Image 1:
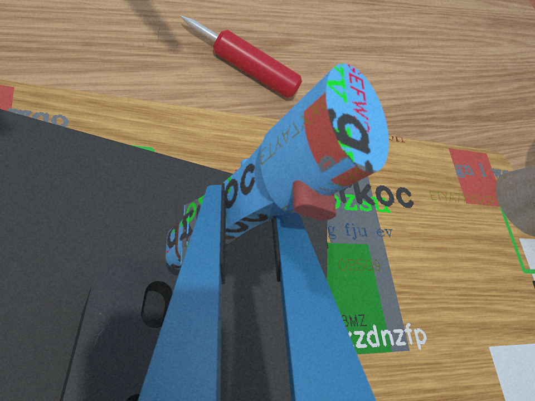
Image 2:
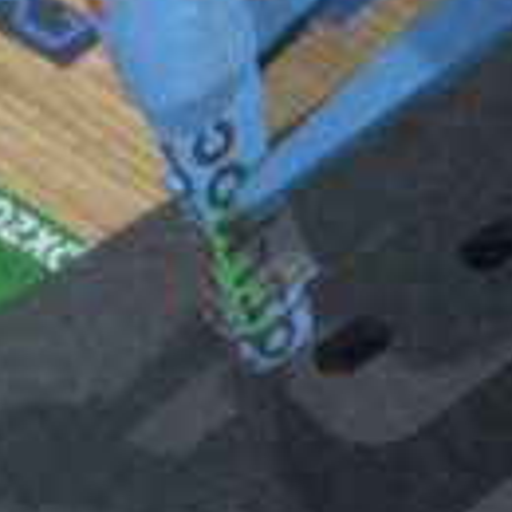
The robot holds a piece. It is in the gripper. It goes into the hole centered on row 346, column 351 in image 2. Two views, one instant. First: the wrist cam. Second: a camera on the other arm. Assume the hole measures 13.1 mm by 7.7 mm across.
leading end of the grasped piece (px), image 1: [176, 248]
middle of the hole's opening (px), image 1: [157, 303]
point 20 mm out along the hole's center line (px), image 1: [174, 281]
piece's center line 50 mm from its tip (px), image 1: [288, 166]
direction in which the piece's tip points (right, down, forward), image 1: [-0.57, 0.39, 0.72]
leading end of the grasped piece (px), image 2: [277, 342]
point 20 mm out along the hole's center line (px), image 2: [343, 261]
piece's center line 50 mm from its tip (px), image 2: [190, 62]
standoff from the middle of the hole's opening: 11 mm
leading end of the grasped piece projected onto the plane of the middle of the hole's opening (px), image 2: [284, 387]
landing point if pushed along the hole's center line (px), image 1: [167, 262]
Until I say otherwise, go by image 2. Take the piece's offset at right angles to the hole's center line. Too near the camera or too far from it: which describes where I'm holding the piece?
Too near the camera.
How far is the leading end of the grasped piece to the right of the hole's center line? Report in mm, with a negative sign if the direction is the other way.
-11
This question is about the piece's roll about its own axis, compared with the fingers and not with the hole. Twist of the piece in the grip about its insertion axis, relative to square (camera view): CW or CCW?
CW
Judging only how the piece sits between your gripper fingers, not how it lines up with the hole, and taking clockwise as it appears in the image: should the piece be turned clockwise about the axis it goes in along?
No
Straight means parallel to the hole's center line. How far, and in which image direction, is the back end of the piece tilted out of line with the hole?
7° to the left
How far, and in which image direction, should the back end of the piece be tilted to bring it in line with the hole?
7° to the right
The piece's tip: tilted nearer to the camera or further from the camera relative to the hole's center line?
nearer
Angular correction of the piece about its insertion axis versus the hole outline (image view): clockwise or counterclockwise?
clockwise
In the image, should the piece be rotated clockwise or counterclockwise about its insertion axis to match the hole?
clockwise
